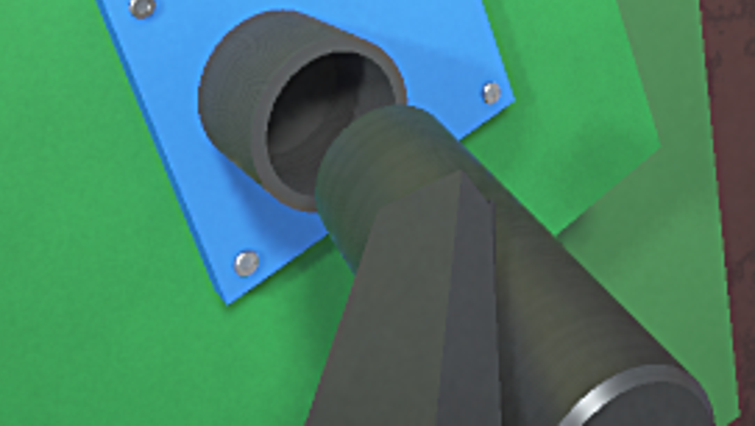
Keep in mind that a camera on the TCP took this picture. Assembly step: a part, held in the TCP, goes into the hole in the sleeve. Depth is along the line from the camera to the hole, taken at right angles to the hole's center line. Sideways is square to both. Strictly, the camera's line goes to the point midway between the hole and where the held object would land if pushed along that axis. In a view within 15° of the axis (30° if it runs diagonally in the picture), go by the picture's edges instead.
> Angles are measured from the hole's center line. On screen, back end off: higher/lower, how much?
Lower, 10°
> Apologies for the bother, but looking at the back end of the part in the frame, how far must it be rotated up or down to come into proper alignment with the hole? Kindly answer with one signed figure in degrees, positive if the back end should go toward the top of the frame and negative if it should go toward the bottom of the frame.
+10°
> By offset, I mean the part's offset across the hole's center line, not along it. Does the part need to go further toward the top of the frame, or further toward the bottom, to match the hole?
Further toward the top
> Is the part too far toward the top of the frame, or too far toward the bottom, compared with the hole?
Too far toward the bottom
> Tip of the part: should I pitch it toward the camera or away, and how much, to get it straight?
Toward, 2°
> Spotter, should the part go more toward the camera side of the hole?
No
